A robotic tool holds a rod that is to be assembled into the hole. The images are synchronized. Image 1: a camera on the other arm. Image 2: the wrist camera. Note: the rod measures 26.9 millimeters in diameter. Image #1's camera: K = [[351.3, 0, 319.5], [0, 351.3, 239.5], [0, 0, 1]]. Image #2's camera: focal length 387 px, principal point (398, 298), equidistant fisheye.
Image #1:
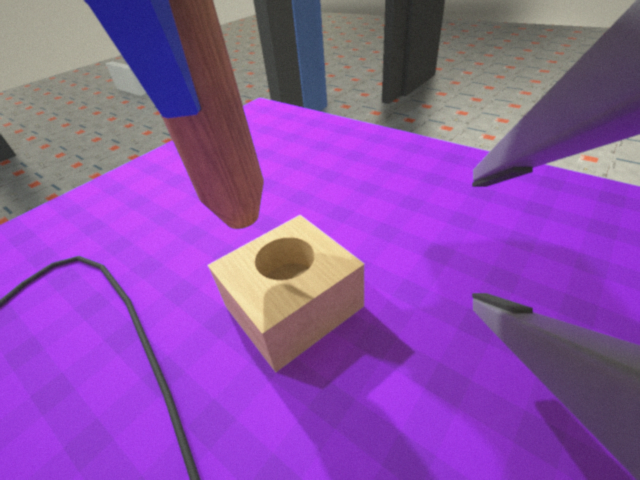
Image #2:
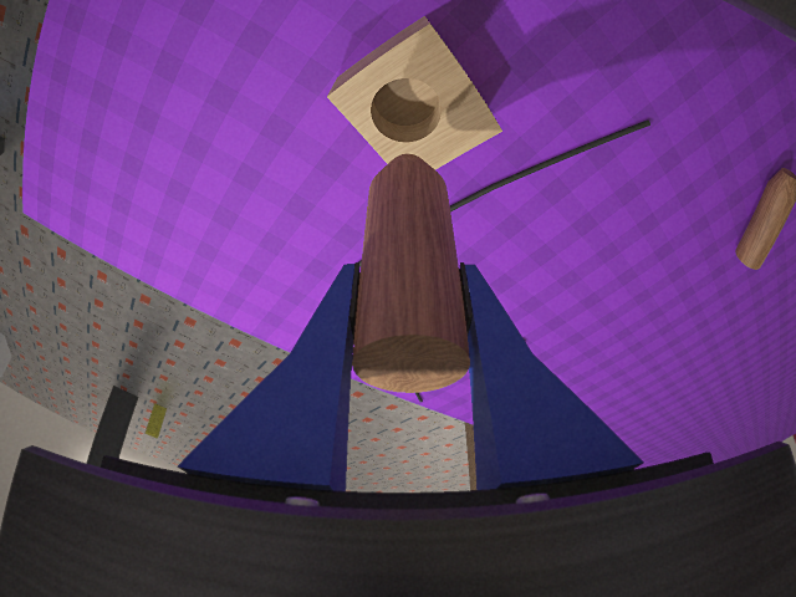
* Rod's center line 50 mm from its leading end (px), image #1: (201, 103)

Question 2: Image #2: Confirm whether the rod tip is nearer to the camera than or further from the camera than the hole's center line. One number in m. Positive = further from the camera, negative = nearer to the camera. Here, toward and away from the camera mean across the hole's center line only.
0.0144
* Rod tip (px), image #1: (242, 218)
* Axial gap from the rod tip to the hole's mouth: 0.0260 m
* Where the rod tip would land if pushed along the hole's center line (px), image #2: (406, 142)
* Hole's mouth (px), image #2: (406, 111)
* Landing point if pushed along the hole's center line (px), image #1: (255, 260)

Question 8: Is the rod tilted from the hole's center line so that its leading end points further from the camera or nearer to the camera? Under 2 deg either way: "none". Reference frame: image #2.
Nearer

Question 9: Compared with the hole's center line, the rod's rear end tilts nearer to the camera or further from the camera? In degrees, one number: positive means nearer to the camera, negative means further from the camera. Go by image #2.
-3
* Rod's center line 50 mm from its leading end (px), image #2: (409, 265)
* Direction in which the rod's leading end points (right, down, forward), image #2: [0.01, -0.77, 0.63]
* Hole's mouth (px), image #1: (284, 257)
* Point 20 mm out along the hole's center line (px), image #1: (277, 225)
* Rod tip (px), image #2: (407, 170)
